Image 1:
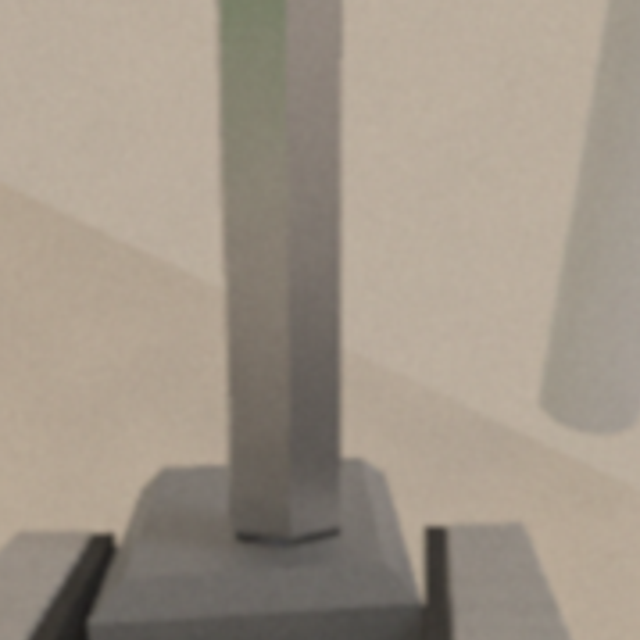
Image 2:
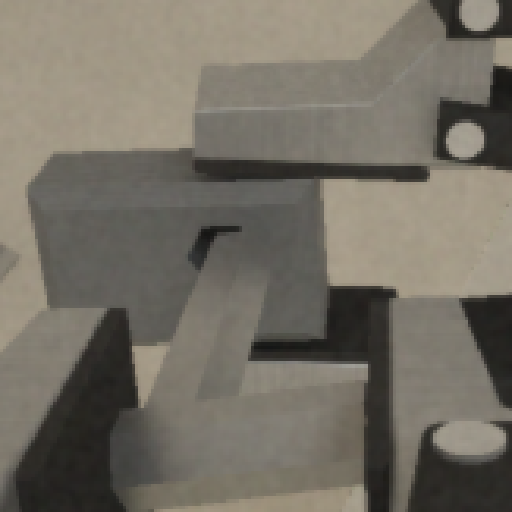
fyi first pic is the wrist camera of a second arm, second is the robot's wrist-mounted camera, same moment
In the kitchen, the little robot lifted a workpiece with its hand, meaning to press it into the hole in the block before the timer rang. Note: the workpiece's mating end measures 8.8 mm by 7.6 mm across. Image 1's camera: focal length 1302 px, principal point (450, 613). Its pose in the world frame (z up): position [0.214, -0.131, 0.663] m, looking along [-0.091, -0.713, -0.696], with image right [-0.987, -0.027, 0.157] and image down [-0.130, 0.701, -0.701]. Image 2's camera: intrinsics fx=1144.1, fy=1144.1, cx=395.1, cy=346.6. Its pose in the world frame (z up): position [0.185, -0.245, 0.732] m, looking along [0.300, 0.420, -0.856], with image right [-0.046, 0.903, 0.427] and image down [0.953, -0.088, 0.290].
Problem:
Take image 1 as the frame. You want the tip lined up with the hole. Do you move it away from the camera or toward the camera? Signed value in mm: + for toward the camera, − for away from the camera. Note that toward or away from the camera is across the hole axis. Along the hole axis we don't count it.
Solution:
-2.1
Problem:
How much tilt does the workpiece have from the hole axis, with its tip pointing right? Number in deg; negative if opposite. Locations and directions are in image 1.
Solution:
-3
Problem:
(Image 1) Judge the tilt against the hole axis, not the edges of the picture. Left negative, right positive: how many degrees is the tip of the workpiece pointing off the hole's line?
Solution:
-3°
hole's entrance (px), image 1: (287, 529)
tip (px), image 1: (283, 526)
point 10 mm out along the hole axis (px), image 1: (277, 395)
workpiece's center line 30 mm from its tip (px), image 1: (278, 79)
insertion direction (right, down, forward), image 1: [0.03, 0.94, 0.35]
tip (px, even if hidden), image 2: (240, 260)
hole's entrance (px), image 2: (223, 256)
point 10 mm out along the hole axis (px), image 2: (213, 290)
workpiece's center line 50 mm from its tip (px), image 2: (170, 466)
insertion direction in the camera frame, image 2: [-0.01, -0.47, 0.88]
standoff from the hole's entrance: 0.9 mm
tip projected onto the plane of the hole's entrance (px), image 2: (240, 257)
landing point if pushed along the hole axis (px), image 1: (284, 537)
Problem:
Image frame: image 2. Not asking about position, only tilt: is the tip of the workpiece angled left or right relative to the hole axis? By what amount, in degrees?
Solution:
right, 1°
